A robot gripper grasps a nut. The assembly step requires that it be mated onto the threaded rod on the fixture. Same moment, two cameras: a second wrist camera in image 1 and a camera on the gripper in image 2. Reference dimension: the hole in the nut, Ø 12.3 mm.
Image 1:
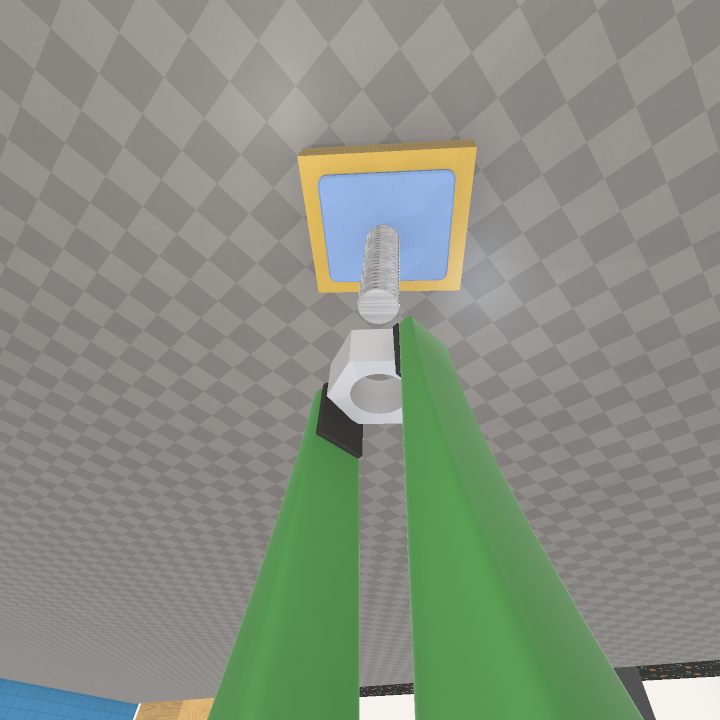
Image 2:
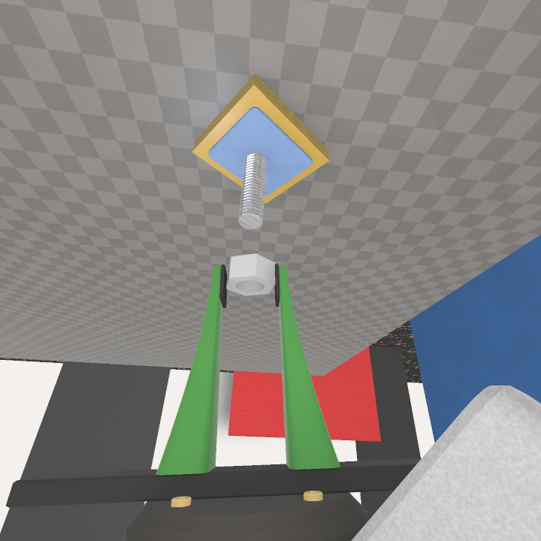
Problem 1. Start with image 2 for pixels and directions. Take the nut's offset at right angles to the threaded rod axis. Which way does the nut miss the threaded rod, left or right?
right
